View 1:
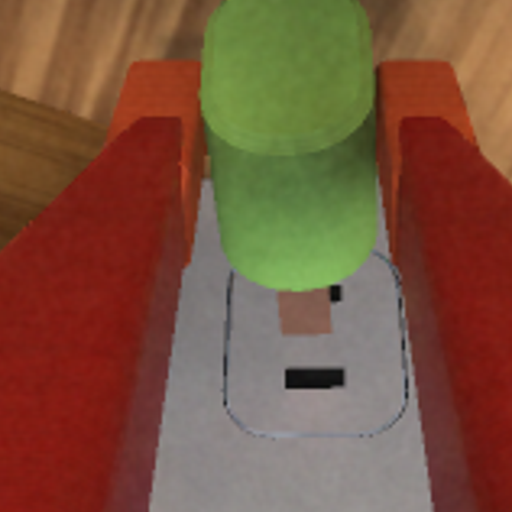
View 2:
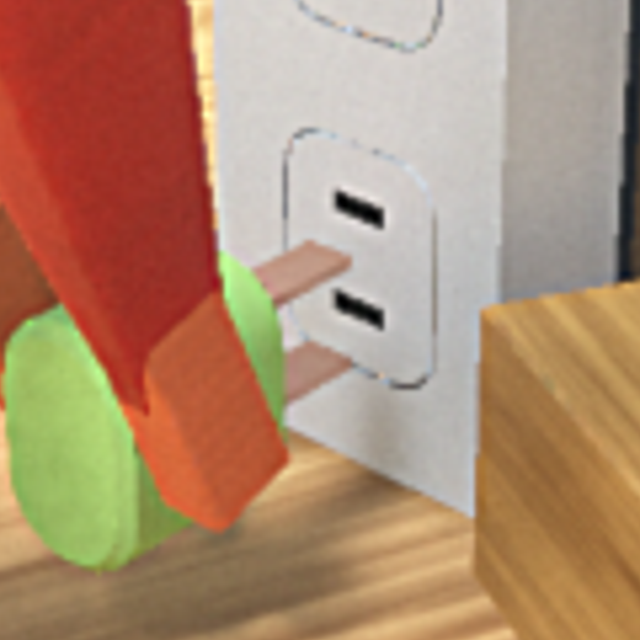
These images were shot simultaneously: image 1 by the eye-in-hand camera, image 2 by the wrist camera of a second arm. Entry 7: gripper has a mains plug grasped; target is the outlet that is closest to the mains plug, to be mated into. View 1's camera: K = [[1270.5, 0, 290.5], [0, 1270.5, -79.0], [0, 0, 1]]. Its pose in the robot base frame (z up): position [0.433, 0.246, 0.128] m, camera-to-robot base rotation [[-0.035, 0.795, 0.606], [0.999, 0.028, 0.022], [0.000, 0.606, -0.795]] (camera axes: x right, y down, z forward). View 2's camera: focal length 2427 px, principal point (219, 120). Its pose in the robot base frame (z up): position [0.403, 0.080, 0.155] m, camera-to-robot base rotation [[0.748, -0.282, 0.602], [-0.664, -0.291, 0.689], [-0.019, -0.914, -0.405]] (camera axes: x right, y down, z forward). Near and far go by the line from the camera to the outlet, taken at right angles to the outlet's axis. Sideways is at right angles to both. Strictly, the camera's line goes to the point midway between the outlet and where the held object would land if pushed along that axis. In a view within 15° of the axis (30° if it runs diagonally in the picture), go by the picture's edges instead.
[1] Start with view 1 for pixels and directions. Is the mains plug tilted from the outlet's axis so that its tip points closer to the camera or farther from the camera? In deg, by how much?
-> 0°
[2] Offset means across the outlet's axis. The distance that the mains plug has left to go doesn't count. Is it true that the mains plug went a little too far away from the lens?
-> Yes
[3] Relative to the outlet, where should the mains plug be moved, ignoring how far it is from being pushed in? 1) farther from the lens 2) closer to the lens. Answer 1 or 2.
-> 2
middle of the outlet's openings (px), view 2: (358, 259)
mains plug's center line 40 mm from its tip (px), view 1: (287, 65)
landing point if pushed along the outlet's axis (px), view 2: (364, 286)
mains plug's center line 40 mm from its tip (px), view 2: (75, 444)
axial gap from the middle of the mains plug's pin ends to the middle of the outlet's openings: 5.3 mm
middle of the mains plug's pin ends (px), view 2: (332, 303)
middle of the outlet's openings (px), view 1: (314, 334)
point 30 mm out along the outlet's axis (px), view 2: (167, 355)
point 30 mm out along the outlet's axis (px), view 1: (311, 179)
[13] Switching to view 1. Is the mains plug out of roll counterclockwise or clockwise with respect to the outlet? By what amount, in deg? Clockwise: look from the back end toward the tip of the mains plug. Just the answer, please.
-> 0°
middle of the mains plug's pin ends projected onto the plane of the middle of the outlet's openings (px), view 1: (306, 314)
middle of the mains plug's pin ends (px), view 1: (306, 289)
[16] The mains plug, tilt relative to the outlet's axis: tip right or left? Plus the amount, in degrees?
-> right, 2°
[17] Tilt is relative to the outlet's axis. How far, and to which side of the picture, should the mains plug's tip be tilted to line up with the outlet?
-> 2° to the left
